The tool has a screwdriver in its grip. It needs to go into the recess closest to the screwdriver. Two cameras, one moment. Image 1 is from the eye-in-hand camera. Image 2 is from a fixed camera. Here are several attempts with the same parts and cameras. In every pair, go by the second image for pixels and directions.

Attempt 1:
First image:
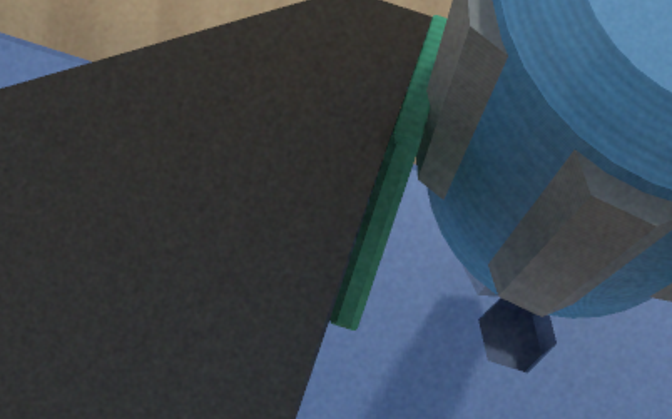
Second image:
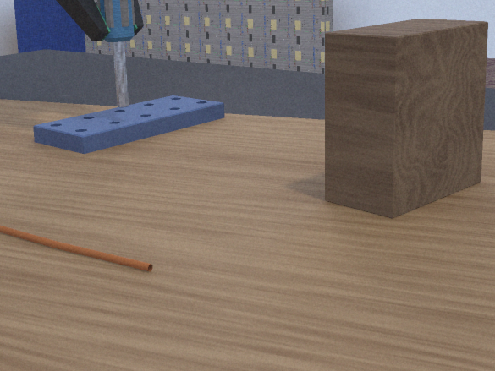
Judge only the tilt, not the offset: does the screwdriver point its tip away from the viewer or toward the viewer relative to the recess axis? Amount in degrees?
2.4° toward
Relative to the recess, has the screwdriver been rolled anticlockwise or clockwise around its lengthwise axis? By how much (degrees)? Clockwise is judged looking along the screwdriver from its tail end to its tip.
14.6° anticlockwise
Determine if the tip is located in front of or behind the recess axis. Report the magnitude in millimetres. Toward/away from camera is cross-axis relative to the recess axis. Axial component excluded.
0 mm

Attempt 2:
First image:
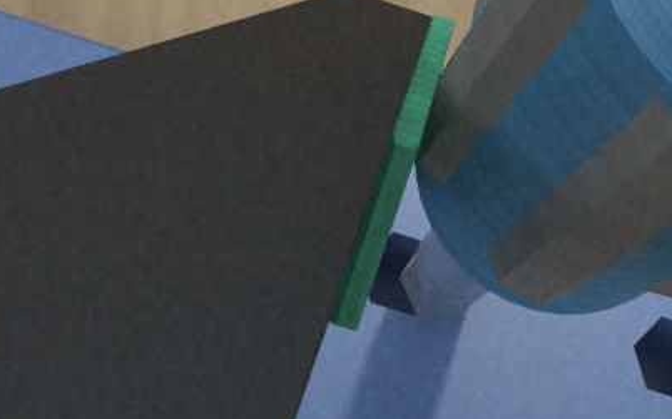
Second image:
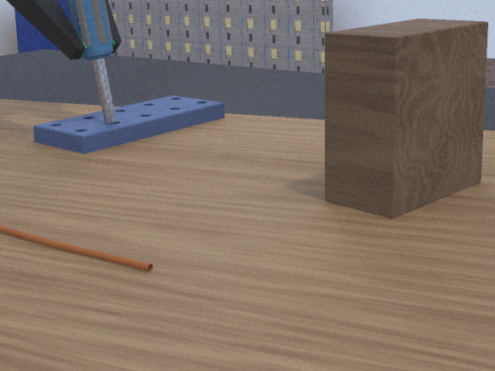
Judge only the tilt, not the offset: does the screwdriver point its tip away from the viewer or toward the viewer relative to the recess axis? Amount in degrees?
2.5° toward
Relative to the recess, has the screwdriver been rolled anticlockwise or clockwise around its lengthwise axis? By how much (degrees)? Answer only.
13.8° anticlockwise
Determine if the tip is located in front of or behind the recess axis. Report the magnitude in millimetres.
2 mm in front
